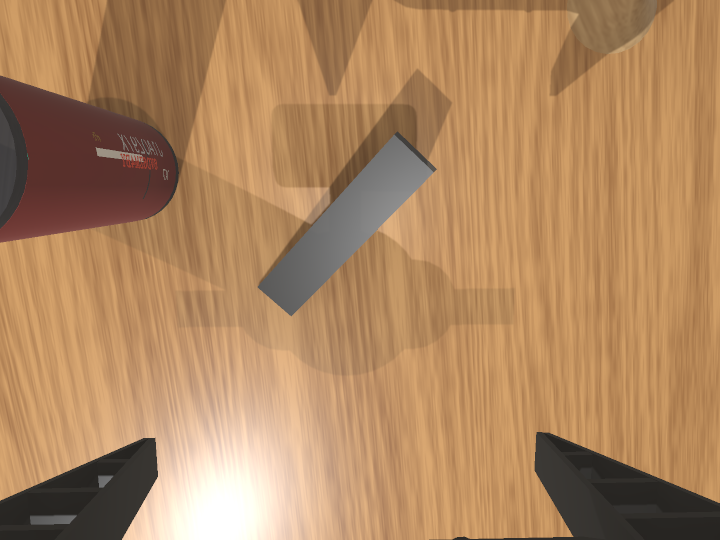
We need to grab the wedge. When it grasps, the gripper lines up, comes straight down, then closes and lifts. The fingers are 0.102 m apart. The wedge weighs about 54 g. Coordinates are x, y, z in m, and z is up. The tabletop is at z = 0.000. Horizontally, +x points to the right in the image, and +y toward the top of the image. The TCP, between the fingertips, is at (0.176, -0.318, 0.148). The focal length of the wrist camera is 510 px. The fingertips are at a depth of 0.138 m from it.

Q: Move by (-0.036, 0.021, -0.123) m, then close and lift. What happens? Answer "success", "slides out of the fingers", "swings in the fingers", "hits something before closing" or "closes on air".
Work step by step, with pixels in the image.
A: Open fingertips: (172, 290) and (377, 288)
Their height above the table: 0.025 m
Way in: clear.
Between the pads: nothing. They close 0.009 m short of it.
Answer: closes on air

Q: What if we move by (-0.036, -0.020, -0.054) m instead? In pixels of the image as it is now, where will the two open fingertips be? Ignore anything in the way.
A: (115, 432) and (386, 428)

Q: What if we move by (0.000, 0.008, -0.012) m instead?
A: (170, 409) and (521, 405)

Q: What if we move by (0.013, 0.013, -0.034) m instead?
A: (230, 365) and (537, 361)

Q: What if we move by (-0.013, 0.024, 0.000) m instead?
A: (100, 371) and (491, 366)
